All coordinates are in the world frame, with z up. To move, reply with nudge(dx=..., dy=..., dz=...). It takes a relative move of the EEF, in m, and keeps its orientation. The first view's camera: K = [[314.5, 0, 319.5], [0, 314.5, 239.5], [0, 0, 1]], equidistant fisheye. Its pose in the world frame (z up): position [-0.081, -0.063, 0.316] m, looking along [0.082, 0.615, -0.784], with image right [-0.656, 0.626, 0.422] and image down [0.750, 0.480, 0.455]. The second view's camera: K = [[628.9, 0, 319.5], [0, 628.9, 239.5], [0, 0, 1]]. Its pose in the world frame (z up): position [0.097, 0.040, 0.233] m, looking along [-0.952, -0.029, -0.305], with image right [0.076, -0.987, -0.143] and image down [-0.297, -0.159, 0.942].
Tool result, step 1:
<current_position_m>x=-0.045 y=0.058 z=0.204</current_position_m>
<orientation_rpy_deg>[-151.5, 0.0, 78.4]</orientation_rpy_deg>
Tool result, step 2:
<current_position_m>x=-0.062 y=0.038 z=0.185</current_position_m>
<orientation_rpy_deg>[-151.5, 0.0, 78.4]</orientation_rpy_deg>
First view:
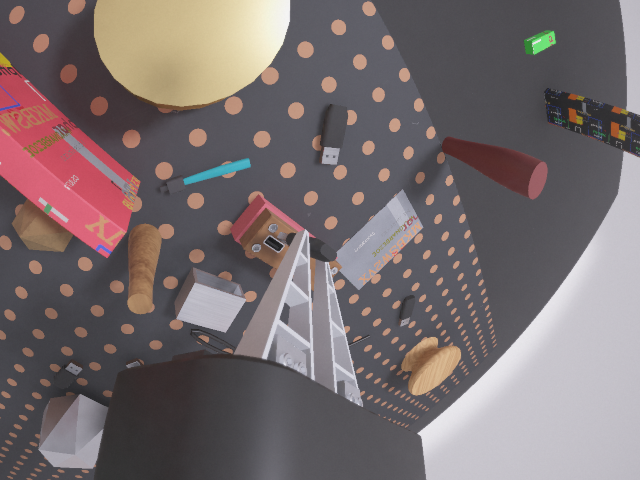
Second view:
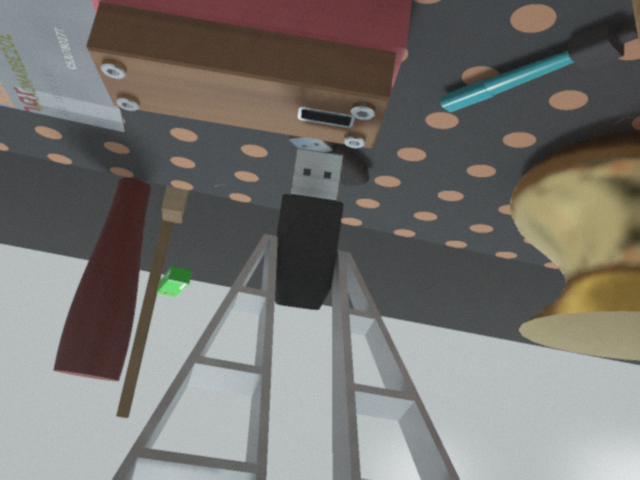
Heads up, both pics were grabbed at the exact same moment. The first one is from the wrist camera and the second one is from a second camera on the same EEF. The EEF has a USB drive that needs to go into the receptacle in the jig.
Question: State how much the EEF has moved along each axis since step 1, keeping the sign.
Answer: x=-0.017 y=-0.020 z=-0.019
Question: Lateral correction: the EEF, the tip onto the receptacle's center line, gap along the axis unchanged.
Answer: nudge(dx=0.007, dy=0.000, dz=0.000)
